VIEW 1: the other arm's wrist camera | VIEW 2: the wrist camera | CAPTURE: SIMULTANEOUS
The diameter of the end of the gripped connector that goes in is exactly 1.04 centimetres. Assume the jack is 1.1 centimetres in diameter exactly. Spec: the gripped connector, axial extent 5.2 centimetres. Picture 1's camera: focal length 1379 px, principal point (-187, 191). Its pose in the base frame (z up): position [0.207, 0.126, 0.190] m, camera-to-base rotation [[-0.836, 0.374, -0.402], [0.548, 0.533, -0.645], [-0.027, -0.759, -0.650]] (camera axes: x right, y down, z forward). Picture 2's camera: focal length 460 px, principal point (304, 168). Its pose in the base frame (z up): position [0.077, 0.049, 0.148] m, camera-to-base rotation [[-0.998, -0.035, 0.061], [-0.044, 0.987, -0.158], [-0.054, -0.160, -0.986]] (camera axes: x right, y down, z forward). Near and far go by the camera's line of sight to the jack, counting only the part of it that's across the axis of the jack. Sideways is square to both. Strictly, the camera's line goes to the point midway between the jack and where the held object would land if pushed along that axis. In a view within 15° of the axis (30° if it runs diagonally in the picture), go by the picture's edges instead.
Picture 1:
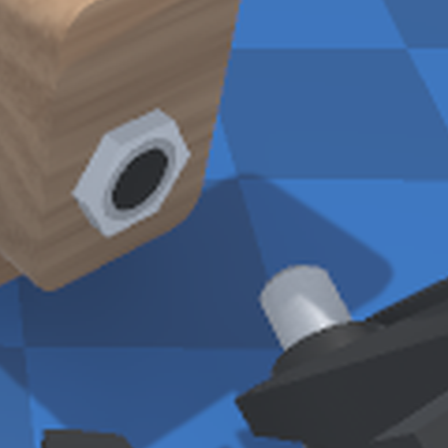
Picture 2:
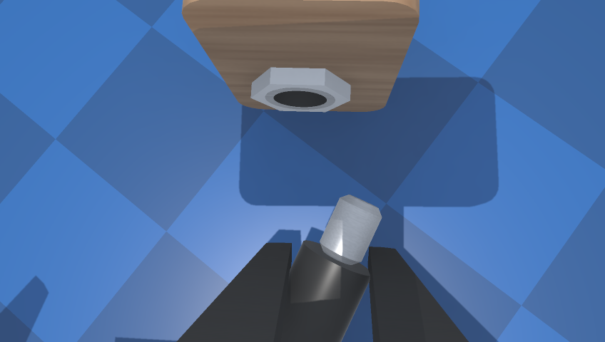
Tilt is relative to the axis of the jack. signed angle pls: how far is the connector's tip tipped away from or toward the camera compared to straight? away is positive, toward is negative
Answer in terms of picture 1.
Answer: +10°
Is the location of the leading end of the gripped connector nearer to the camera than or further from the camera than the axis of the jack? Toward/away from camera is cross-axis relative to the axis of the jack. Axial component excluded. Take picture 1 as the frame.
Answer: Further
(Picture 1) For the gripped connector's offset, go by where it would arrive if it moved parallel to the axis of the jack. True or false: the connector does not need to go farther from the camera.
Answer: True
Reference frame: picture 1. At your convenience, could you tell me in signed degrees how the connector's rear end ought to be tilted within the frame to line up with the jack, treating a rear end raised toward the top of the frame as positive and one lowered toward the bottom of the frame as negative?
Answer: +22°
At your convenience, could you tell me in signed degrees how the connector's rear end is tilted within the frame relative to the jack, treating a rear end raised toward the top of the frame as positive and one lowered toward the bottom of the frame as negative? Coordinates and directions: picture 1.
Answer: -22°
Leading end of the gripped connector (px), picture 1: (289, 280)
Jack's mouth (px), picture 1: (139, 179)
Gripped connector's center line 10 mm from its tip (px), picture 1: (317, 334)
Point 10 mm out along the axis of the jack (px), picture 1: (188, 216)
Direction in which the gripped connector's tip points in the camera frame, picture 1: [-0.18, -0.74, 0.65]
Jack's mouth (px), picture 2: (300, 99)
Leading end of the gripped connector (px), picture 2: (363, 201)
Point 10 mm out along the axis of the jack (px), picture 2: (297, 147)
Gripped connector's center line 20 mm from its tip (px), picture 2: (326, 281)
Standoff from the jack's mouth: 19 mm
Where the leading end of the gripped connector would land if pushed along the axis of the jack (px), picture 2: (365, 118)
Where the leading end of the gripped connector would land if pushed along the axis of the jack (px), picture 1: (196, 211)
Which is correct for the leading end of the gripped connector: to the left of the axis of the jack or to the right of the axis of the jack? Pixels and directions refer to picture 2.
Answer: Right
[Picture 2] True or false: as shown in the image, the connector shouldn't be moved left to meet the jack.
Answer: False
